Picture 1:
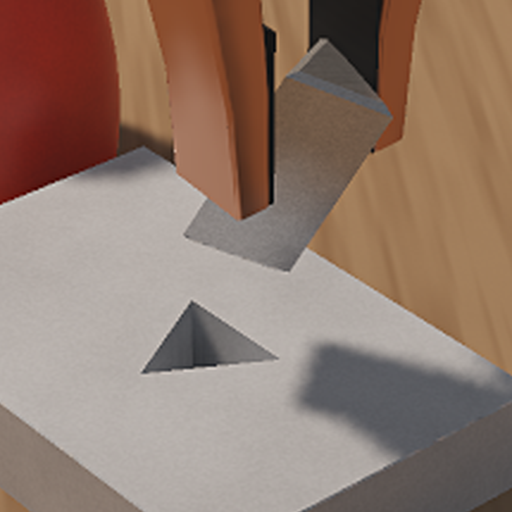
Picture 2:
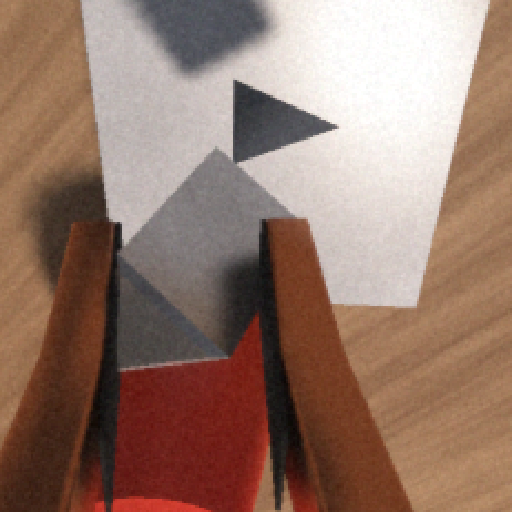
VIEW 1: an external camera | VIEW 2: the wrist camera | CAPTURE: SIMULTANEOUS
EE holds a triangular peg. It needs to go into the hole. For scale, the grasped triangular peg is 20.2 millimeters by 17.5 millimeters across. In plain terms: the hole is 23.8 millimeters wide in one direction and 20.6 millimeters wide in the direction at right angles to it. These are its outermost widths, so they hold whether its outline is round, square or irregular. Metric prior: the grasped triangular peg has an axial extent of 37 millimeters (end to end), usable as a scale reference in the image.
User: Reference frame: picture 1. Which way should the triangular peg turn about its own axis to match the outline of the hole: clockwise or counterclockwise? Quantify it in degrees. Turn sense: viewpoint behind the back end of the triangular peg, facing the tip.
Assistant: 1° counterclockwise

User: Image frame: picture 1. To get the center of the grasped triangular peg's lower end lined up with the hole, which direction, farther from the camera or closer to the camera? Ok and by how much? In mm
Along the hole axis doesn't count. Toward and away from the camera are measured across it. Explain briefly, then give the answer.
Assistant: Picture 1: tip at [228, 237], hole at [204, 344]
Picture 2: tip at [245, 203], hole at [268, 124]
Let g be the gap along the axis, d the offset away from picture 1's camera, and s the offset to the right in picture 1
s ≈ 4.2 mm
In picture 1 it looks 17.5 mm out along the axis: 0.83 g + 0.56 d = 17.5
In picture 2 it looks -4.1 mm across the axis (right is positive): -0.66 d - 0.75 s = -4.1
Solving: g = 20.1 mm, d = 1.4 mm
So: 1.4 mm closer

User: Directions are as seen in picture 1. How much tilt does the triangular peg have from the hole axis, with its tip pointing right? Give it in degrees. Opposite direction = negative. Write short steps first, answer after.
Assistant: Tip at [228, 237]
30 mm back along its center line: [316, 102]
If it were straight, that would be at [227, 80]
The difference has a component of 89.0 px right
At about 6.17 px/mm, that's 89.0 / 6.17 = 14.4 mm
Its back end leans asin(14.4 / 30) = 29° that way, so its tip points left
So: -29

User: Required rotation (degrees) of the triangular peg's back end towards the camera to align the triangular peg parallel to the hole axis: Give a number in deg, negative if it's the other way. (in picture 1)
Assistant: -3
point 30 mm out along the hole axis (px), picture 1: [202, 191]
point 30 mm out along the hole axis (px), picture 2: [269, 258]
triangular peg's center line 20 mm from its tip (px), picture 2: [198, 266]
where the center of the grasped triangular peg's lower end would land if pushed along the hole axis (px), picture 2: [246, 118]
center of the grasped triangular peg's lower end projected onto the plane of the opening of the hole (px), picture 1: [229, 339]
